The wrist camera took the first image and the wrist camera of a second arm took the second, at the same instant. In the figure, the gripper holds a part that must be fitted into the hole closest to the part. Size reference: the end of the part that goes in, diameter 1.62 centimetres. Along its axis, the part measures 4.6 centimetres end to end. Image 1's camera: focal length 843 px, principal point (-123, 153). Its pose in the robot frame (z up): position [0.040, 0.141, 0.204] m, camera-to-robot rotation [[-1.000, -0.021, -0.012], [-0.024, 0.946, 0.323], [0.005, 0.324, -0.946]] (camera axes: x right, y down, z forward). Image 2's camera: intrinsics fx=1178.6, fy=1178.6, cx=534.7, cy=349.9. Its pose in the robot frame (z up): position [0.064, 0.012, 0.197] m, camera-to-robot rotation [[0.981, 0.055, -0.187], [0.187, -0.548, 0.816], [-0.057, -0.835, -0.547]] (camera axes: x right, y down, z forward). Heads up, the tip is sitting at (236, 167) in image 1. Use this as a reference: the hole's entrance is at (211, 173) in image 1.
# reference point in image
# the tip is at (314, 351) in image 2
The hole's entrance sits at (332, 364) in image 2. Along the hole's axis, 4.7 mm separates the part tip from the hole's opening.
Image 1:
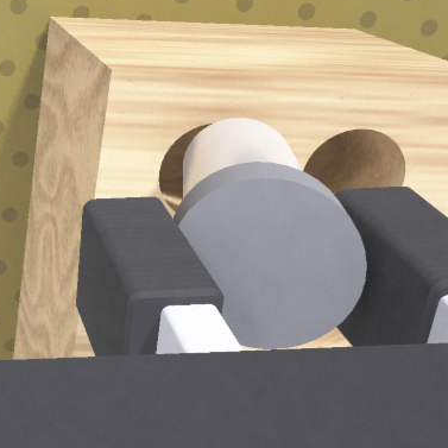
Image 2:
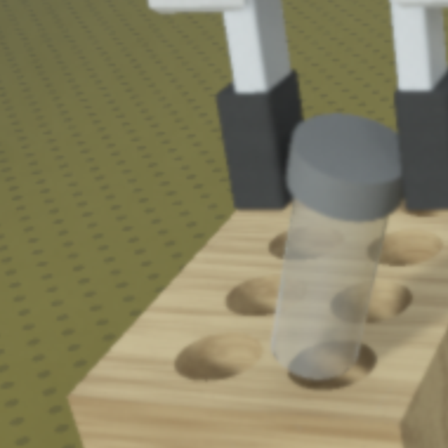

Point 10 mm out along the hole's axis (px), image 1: (235, 195)
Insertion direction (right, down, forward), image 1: [0.00, -0.32, 0.95]
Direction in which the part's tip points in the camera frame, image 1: [0.33, -0.21, 0.92]
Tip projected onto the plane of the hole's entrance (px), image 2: (318, 372)
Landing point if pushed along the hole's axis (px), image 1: (225, 157)
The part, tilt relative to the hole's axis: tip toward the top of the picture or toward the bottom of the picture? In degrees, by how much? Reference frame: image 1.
5° down
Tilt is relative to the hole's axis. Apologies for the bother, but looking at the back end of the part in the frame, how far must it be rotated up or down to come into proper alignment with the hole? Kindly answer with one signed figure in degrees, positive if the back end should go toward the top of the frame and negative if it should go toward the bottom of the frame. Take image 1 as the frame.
-5°
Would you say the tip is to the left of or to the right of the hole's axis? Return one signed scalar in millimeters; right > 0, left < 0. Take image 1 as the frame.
+2
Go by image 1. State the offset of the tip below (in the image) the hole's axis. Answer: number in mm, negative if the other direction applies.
-3
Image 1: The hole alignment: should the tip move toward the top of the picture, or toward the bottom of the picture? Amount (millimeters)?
3 mm down
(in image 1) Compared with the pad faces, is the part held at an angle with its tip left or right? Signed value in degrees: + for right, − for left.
+19
